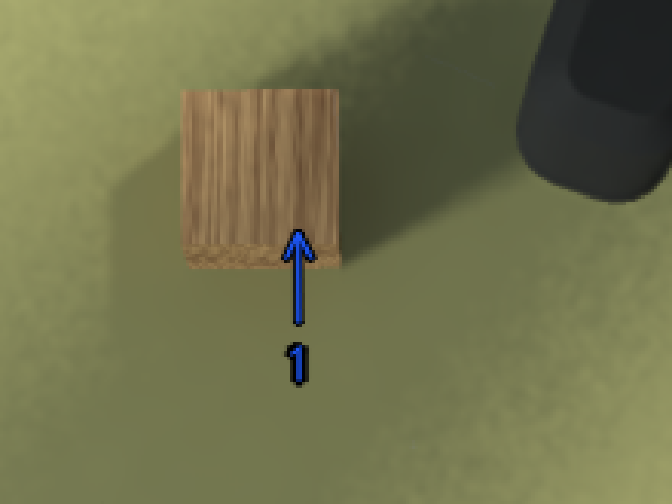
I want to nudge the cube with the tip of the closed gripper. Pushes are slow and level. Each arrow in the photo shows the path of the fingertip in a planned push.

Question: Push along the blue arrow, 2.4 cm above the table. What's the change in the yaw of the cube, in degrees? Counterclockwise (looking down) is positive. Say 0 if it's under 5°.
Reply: 16
